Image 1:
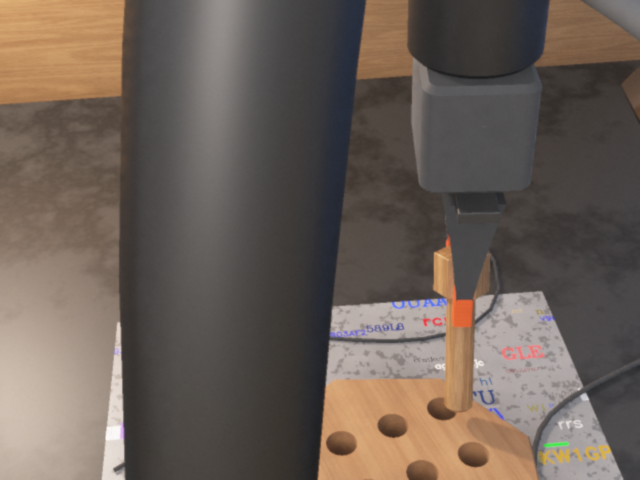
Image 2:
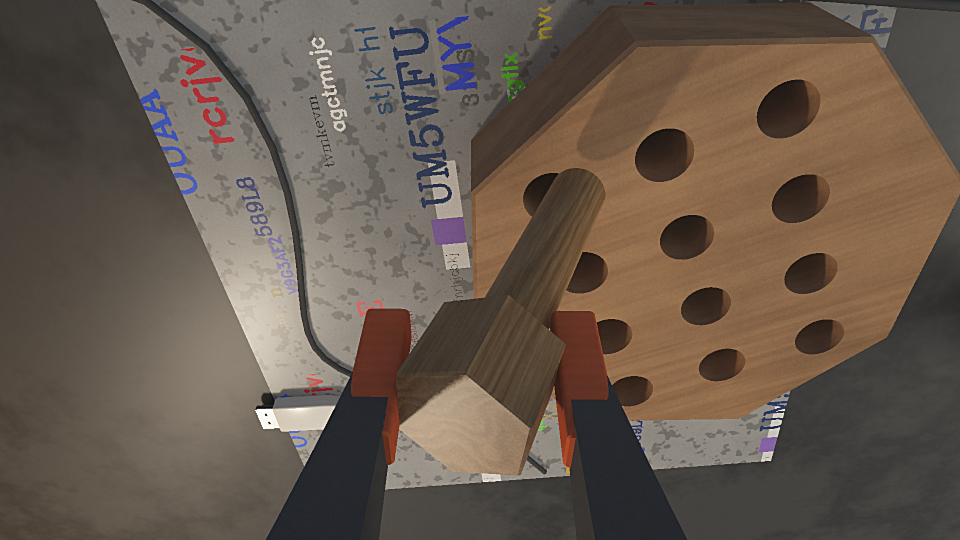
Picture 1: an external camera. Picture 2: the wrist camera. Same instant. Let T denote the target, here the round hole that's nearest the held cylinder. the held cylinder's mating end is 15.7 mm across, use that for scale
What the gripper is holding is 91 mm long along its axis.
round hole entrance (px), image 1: (442, 408)
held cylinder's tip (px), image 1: (458, 407)
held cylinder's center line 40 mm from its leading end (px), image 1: (460, 341)
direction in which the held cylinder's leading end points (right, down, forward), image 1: [0.02, 0.96, 0.29]
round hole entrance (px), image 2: (551, 198)
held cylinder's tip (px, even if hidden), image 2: (579, 189)
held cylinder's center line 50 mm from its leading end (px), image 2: (528, 291)
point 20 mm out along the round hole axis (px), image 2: (558, 233)
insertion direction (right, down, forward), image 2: [-0.01, -0.59, 0.81]
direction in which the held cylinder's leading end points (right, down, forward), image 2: [0.36, -0.56, 0.74]
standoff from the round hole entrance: 9 mm
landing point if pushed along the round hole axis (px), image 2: (575, 175)
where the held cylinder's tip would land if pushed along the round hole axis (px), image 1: (457, 418)

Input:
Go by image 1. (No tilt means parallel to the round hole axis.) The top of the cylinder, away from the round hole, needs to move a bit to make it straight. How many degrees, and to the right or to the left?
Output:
5° to the right

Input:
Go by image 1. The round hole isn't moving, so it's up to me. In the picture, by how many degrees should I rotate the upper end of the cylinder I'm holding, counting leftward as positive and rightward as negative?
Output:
-5°

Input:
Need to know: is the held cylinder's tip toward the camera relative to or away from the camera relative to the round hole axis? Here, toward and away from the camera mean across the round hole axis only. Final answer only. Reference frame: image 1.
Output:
toward

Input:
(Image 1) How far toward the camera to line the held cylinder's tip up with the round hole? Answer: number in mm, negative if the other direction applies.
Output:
-5

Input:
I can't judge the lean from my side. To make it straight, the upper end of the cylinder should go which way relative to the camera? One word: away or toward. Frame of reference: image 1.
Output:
toward

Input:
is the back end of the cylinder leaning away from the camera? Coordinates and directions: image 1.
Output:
yes

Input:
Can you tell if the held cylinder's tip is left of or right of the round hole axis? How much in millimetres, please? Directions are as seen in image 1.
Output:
right, 9 mm

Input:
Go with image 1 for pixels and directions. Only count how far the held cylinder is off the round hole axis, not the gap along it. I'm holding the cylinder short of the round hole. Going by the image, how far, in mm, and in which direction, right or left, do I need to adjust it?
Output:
9 mm, left
